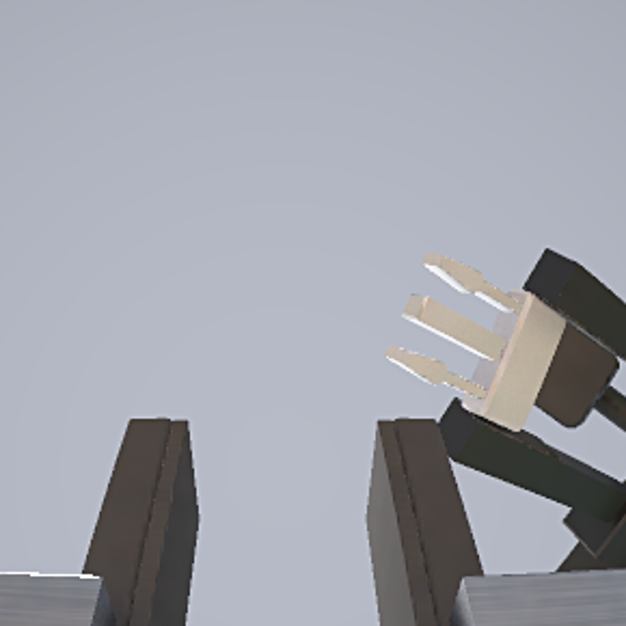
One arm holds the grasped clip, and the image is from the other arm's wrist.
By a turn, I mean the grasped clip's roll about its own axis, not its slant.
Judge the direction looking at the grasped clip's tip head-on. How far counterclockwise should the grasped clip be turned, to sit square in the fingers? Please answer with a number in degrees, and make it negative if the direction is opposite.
-14
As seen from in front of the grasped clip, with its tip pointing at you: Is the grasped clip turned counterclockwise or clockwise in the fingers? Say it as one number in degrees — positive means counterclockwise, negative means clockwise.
14
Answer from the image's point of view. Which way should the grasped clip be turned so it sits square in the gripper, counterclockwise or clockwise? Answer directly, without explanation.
clockwise
